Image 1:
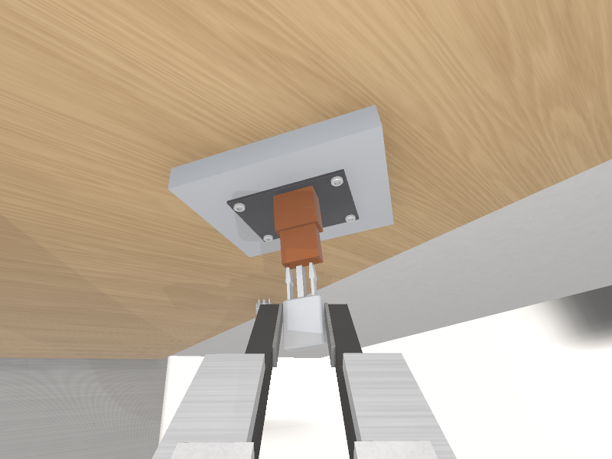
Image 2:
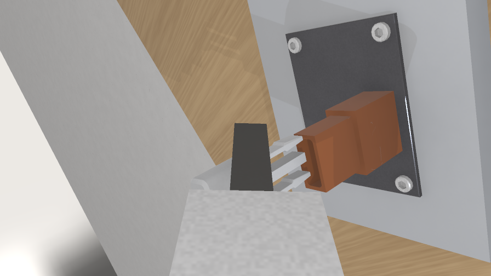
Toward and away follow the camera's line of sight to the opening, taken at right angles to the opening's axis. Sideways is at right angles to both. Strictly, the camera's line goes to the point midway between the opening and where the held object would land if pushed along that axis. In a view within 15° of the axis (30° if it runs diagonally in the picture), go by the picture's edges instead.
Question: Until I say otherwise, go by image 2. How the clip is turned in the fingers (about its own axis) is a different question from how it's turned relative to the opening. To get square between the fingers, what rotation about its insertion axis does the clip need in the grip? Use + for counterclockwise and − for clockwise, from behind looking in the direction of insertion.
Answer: -18°
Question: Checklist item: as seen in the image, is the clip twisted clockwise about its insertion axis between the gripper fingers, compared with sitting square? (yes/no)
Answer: No
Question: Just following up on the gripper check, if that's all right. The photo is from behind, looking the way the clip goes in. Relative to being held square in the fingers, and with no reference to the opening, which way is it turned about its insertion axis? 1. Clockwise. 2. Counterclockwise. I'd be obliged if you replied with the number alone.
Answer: 2
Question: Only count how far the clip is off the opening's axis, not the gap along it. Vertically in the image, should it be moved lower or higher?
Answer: Lower
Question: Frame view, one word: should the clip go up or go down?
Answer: down
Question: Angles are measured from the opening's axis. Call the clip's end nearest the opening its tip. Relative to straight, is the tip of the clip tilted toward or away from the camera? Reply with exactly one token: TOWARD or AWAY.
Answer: AWAY
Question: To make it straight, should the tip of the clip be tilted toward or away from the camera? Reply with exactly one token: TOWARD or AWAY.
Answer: TOWARD
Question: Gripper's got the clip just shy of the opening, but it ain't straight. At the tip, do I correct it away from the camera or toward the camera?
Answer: Toward
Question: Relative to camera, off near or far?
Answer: Far
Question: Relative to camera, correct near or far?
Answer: Near
